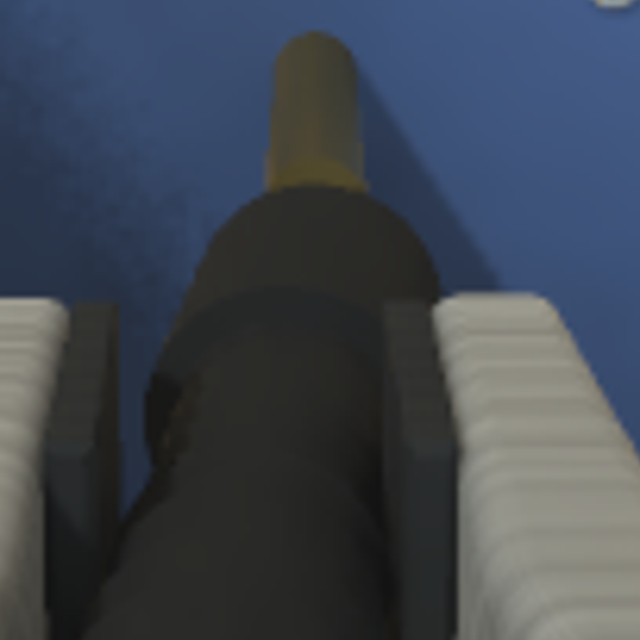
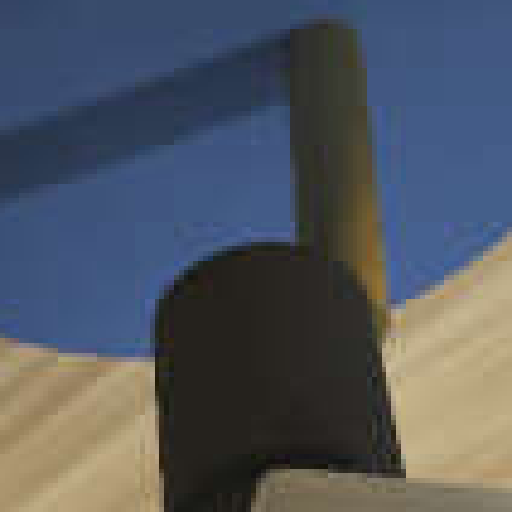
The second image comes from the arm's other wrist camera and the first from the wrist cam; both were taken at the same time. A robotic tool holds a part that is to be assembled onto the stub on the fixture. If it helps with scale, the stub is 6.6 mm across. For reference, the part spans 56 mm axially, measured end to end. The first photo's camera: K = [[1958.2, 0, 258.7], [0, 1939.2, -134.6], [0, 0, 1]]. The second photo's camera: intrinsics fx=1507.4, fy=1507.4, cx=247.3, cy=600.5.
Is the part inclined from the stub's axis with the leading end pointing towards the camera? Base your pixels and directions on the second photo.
no
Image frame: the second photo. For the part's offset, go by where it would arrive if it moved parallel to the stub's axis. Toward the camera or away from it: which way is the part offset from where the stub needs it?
Toward
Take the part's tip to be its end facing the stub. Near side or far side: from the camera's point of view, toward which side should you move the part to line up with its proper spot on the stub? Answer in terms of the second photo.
Far side
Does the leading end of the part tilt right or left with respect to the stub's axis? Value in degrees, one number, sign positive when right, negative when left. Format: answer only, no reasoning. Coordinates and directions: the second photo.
-4
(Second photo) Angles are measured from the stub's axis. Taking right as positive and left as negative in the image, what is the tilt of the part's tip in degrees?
-4°
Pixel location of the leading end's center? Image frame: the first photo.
x=318, y=301
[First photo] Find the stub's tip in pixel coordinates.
x=315, y=206
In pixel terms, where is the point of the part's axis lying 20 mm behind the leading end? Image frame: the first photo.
x=287, y=428
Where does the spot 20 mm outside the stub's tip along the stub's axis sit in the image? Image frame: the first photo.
x=316, y=333
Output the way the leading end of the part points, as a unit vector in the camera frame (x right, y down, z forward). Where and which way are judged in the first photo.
[0.11, -0.13, 0.99]
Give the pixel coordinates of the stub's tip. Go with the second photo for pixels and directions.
x=345, y=326
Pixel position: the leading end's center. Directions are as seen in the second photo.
x=262, y=328
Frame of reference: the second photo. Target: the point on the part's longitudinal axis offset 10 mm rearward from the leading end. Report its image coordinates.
x=275, y=427
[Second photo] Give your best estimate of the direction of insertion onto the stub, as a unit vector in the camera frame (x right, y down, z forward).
[-0.02, -0.83, 0.56]
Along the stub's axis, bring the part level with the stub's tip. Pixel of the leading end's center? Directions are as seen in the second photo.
x=262, y=319
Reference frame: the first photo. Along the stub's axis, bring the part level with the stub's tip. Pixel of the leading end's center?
x=318, y=296
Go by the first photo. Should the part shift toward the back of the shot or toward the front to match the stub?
Toward the front
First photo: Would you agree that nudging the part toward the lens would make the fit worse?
No
